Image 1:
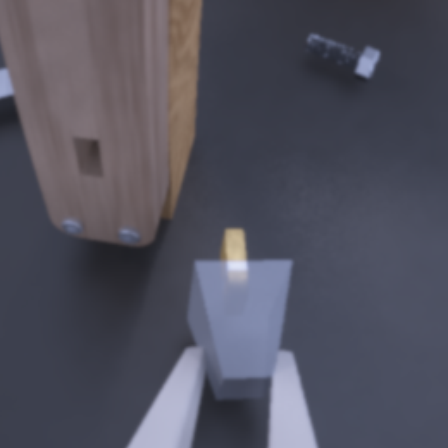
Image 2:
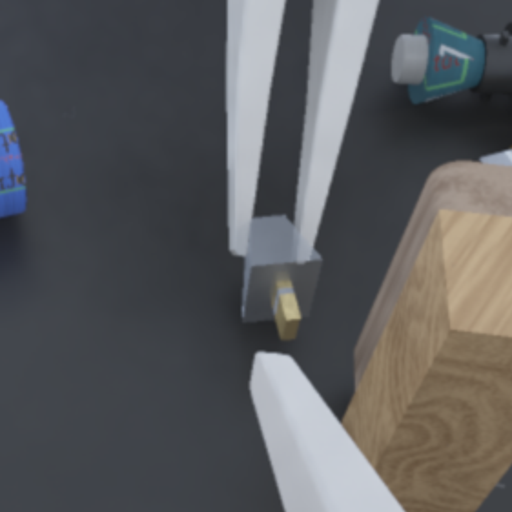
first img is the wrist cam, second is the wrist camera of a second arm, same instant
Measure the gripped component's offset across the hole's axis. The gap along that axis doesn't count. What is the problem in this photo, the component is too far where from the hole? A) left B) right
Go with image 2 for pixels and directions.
A
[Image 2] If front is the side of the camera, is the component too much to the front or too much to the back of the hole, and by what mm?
Too much to the back, 12.2 mm.
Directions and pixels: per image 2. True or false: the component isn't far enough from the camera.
False
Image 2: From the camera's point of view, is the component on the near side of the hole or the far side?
The far side.
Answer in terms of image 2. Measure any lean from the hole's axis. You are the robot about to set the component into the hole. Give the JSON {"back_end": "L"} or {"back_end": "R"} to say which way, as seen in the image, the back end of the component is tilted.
{"back_end": "L"}
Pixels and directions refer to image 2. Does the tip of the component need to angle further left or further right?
Further left
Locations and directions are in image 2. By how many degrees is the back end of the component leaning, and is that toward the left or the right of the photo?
13.1°, toward the left.
